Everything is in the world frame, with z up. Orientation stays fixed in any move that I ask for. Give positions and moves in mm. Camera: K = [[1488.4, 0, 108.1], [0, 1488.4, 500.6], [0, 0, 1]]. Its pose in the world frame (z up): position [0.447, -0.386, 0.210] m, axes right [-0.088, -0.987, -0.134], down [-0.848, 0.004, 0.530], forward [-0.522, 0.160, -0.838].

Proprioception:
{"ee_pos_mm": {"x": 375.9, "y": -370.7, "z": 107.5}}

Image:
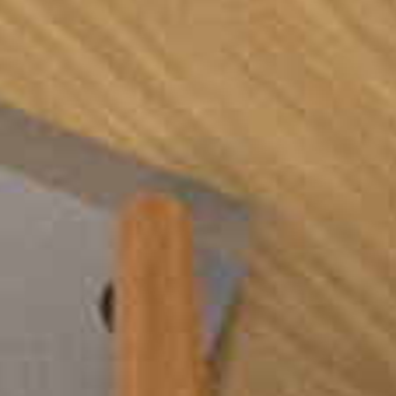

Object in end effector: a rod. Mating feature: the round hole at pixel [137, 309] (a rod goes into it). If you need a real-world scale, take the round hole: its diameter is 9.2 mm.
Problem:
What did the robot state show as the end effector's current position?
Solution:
{"x": 375.9, "y": -370.7, "z": 107.5}
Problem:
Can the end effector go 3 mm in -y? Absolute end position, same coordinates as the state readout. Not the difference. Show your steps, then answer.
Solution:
Now at {"x": 375.9, "y": -370.7, "z": 107.5}
Move by {"x": 0.0, "y": -3.0, "z": 0.0}
x: 375.9 + 0.0 = 375.9
y: -370.7 - 3.0 = -373.7
z: 107.5 + 0.0 = 107.5
=> {"x": 375.9, "y": -373.7, "z": 107.5}
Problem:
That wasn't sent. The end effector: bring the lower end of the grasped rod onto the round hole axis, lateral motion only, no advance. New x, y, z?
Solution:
{"x": 363.1, "y": -367.2, "z": 107.5}
